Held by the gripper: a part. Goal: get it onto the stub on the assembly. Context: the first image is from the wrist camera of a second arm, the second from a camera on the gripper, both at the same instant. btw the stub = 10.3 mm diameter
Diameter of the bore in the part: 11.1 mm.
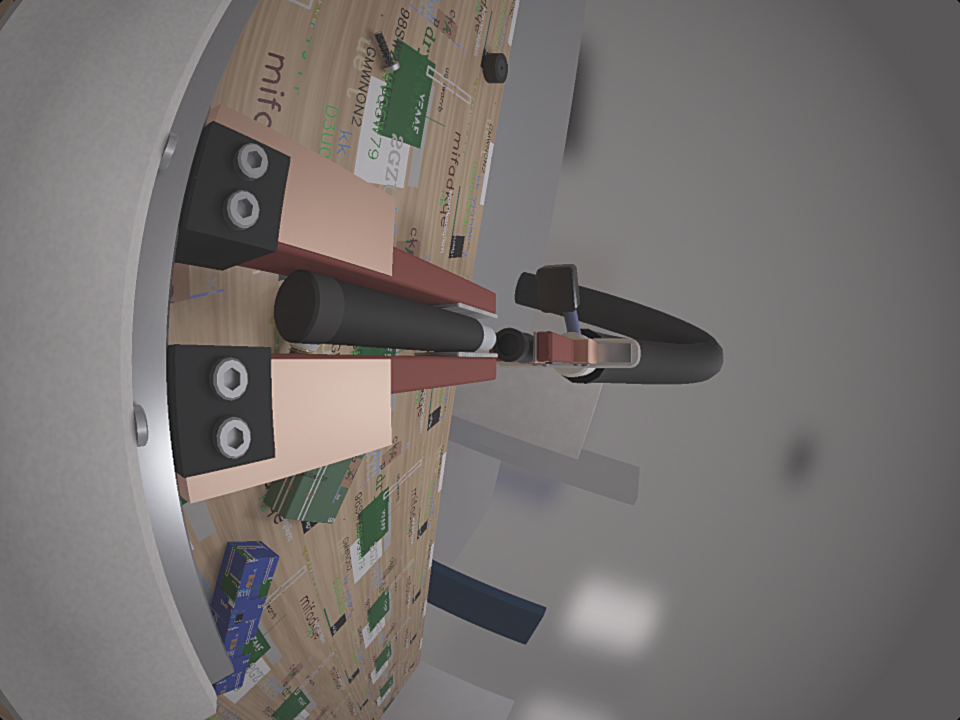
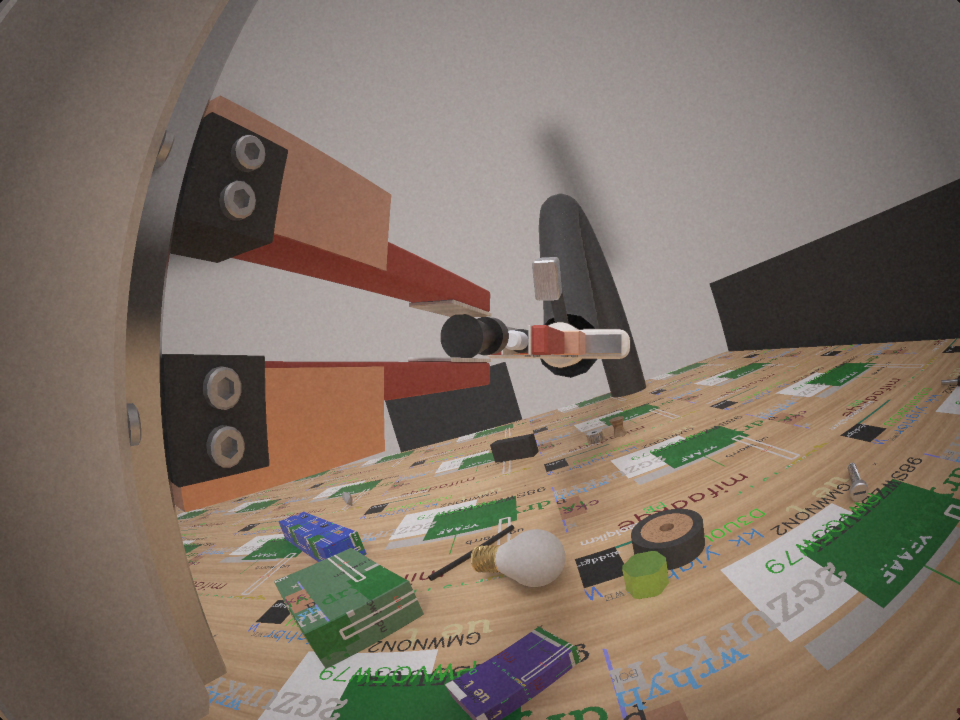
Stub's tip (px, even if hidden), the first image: (485, 338)
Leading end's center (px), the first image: (508, 344)
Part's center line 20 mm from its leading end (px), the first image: (518, 346)
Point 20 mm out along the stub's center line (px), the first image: (501, 341)
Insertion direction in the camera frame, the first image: [-0.38, -0.01, -0.92]
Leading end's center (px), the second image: (491, 335)
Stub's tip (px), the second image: (511, 340)
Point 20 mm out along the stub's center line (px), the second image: (498, 338)
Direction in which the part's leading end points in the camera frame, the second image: [0.37, -0.07, 0.93]
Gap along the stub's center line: 26.8 mm
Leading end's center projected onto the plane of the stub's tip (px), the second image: (509, 337)
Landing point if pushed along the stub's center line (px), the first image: (488, 341)
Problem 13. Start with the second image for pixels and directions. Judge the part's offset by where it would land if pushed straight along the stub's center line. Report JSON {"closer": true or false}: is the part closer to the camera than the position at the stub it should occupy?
{"closer": false}
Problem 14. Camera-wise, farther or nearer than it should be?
Farther
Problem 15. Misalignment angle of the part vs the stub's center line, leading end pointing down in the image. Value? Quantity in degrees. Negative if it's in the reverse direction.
-3
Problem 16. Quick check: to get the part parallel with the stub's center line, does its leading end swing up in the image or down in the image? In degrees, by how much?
3° down
